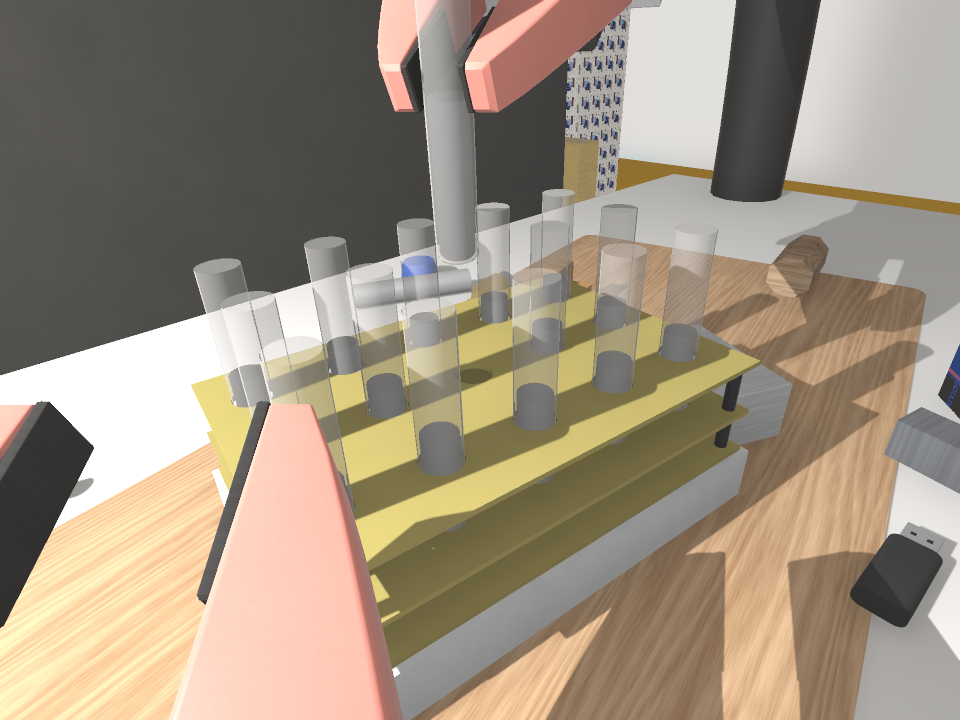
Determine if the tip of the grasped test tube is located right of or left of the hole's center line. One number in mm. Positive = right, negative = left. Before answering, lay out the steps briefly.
Tip at (458, 255), hole at (473, 373)
Gap along the axis ≈ 46.0 mm
Pushed straight in, it lands at (464, 373)
Its miss has a component of 9.1 px left
Scale that way ≈ 2.68 px/mm
Offset = 9.1 / 2.68 = 3.4 mm
Final answer: -3.4
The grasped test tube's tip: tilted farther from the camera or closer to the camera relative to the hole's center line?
farther
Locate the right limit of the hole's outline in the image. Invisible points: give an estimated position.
(493, 372)
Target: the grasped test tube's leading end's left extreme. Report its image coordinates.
(439, 256)
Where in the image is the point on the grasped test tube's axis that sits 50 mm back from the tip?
(448, 95)
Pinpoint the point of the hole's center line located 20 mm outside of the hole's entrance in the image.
(471, 325)
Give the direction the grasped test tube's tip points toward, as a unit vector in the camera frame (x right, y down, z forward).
[0.03, 0.78, 0.63]
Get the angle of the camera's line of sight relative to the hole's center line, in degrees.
59°
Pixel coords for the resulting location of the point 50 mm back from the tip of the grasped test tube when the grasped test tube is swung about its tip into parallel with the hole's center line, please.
(448, 90)
